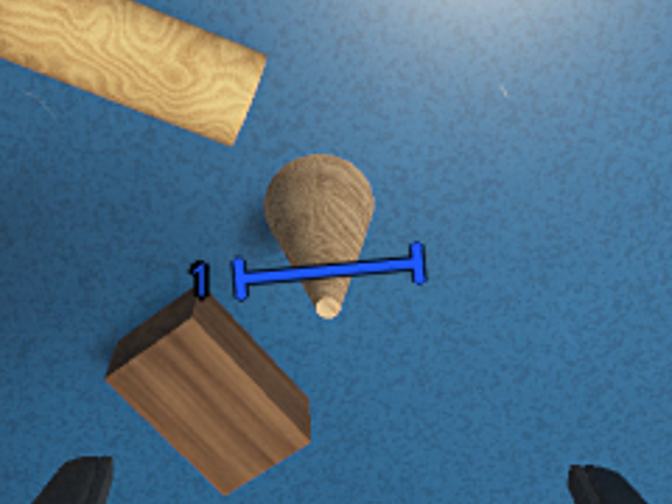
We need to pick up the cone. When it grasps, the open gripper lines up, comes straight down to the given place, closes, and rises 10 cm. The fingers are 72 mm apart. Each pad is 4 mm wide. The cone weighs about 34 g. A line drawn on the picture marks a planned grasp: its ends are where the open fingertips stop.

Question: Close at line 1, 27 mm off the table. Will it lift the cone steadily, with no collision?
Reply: No.
